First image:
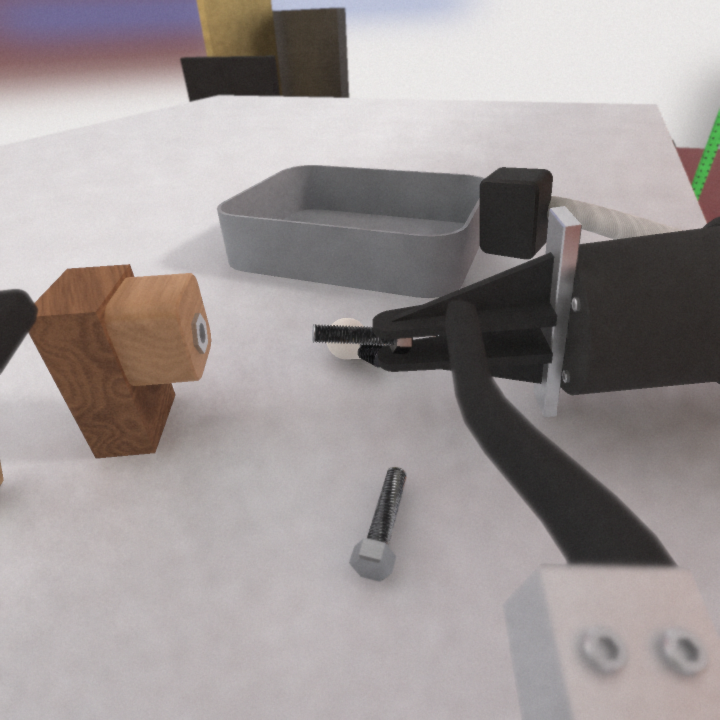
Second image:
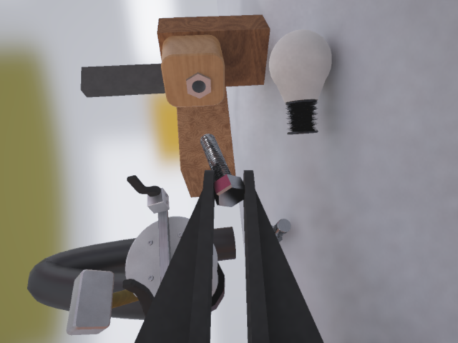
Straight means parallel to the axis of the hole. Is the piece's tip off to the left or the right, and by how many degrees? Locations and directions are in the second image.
The left, 10.3°

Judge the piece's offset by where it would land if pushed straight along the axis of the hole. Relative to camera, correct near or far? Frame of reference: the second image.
Near

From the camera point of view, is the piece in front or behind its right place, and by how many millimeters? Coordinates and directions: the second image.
Behind, 4.0 mm

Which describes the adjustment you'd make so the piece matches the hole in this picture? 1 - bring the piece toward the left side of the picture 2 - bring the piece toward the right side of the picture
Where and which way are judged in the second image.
1

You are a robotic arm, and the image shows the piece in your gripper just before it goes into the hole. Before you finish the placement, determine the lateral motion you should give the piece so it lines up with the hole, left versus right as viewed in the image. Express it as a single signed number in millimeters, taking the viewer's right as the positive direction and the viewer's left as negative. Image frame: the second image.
-1.7 mm

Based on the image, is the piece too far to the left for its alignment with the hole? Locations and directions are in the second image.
No

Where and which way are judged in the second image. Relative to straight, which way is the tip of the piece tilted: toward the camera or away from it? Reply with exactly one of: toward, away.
away
